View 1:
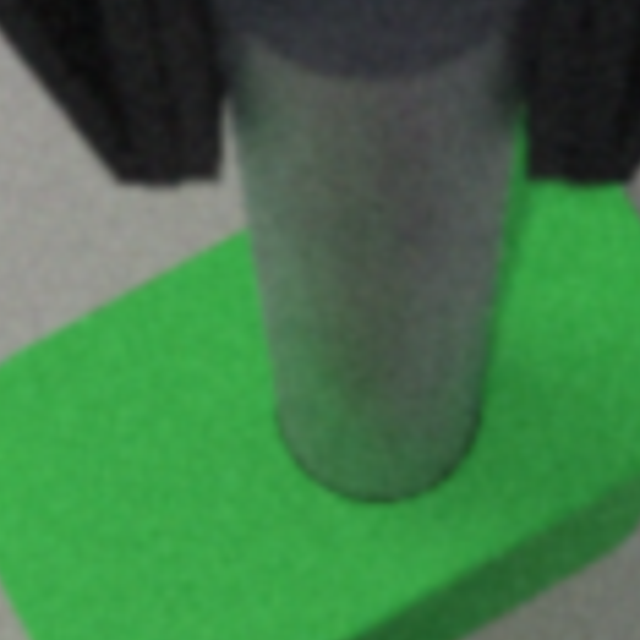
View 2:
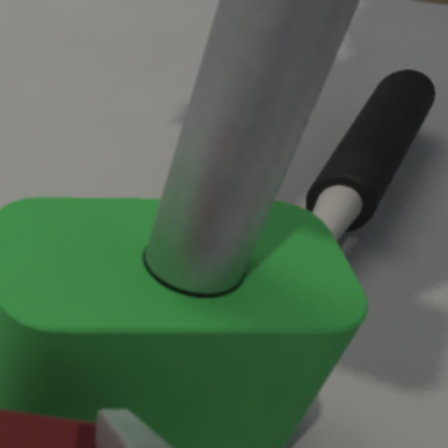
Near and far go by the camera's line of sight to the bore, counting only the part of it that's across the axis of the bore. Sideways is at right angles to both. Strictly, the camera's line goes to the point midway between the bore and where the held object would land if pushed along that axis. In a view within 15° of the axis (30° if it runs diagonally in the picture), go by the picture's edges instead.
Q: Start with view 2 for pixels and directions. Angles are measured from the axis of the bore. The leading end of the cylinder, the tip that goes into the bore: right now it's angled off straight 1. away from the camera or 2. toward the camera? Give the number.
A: 2
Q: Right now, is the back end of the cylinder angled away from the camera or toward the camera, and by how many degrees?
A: Away from the camera, 3 degrees
